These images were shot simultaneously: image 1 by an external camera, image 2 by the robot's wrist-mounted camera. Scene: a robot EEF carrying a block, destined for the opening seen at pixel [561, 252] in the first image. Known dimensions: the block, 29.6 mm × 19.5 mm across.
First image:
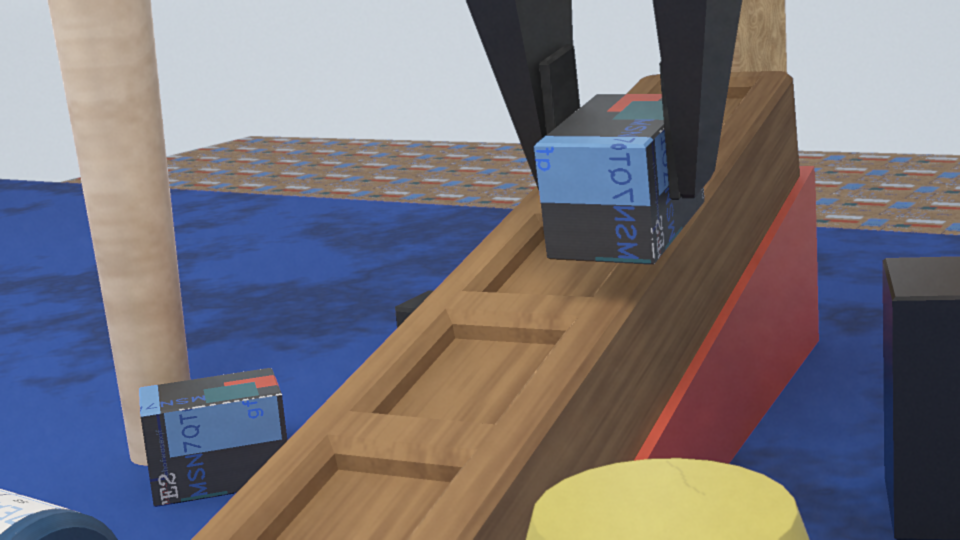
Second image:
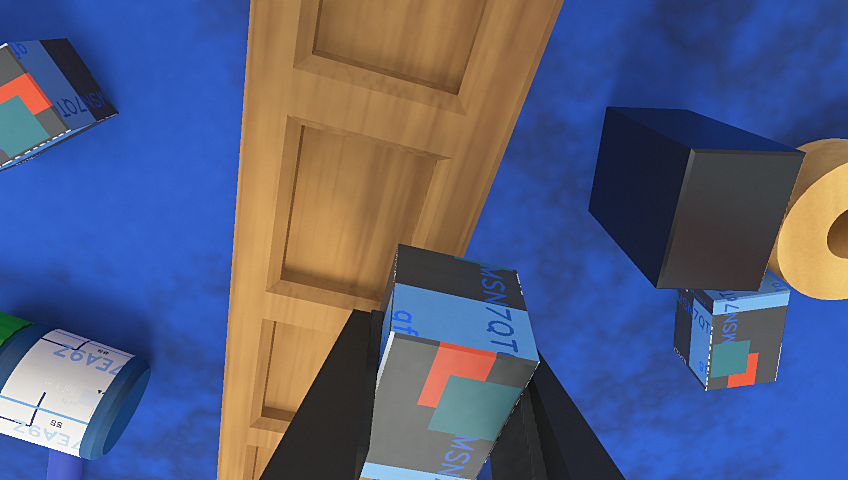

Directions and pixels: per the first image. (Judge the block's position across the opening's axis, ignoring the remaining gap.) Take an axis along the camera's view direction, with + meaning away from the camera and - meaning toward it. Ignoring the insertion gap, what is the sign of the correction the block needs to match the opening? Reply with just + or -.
+

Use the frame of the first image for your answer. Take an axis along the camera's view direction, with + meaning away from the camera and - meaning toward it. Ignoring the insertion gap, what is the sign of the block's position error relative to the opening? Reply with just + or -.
-

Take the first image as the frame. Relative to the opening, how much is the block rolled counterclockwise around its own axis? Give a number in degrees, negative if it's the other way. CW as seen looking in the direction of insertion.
0.0

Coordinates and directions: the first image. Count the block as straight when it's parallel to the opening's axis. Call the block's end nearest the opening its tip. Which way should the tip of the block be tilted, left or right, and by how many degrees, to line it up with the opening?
Right, 2.0 degrees

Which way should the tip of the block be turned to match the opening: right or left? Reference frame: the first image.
Right

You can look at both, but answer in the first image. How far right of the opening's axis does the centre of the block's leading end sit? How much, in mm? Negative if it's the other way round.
12.7

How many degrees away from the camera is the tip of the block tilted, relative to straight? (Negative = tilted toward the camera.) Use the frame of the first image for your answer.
-2.1°
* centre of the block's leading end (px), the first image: (628, 231)
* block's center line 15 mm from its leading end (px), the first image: (621, 151)
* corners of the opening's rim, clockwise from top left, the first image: (540, 217), (642, 219), (586, 291), (475, 286)
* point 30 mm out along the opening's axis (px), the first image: (539, 103)
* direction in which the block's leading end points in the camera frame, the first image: [0.12, 0.92, 0.37]
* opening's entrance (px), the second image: (350, 231)
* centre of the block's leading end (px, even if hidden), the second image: (433, 324)
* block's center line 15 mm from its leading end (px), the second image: (434, 391)
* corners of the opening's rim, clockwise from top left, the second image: (298, 129), (437, 166), (391, 311), (277, 286)
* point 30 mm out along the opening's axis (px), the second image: (314, 362)
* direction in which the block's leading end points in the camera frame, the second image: [0.00, -0.54, 0.84]
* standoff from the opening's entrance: 8.8 mm
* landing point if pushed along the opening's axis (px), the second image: (434, 291)
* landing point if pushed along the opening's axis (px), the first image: (634, 275)

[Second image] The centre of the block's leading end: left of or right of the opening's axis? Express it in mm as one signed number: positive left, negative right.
-16.3

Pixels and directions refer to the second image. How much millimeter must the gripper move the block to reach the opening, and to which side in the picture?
16.3 mm to the left
